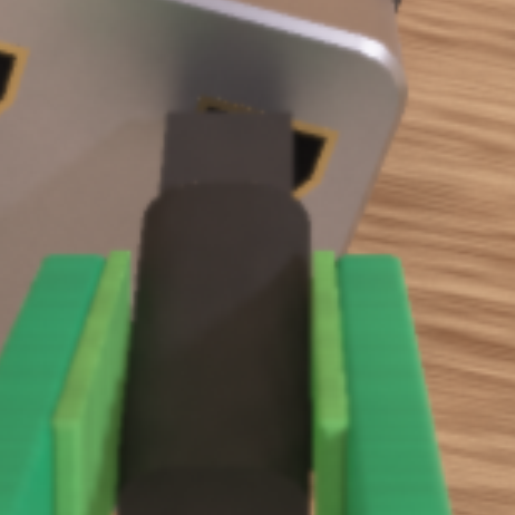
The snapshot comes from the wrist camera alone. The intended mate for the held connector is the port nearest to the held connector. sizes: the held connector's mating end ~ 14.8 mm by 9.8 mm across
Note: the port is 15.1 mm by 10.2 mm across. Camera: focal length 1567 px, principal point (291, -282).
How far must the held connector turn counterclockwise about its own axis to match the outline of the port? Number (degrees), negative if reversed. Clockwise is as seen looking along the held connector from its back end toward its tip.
-18.1
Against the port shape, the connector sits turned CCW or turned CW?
CCW
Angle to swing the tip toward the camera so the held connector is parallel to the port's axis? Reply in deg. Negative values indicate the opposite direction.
-9.6
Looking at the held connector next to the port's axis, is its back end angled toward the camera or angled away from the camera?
away
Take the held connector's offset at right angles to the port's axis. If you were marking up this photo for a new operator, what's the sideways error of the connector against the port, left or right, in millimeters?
Left, 2.9 mm
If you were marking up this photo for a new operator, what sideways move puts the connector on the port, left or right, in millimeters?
Right, 2.9 mm
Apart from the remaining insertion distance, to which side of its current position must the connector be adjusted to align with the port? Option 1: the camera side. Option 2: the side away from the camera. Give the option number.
2
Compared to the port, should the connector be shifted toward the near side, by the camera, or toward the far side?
Toward the far side, 3.9 mm.
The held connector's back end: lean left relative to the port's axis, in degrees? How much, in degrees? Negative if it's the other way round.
+0.9
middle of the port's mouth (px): (255, 155)
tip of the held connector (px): (230, 142)
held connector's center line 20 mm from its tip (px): (224, 277)
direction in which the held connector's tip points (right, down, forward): [0.00, -0.49, 0.87]
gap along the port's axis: 3.0 mm
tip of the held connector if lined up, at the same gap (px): (255, 170)
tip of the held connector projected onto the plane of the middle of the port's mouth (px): (231, 127)
